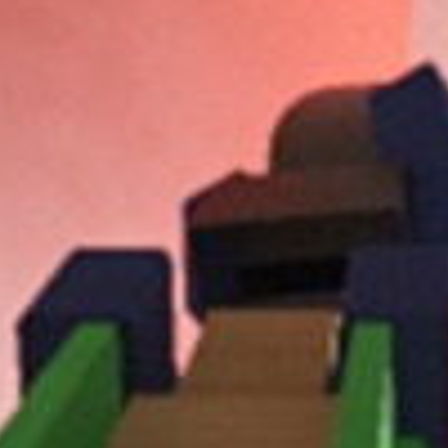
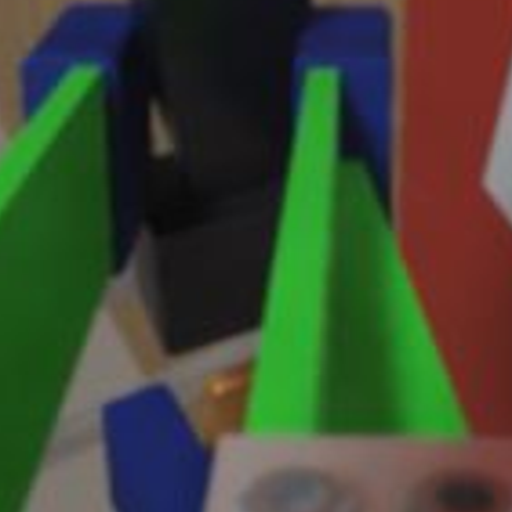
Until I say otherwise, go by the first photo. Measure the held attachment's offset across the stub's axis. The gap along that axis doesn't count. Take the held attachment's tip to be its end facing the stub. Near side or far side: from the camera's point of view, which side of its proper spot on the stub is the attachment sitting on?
Near side

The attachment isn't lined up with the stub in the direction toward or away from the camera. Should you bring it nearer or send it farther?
Farther

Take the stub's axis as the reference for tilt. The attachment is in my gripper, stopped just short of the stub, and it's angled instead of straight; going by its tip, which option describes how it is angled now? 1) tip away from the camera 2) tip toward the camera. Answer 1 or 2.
1

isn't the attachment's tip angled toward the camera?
no

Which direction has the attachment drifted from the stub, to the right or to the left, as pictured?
It has drifted to the right.
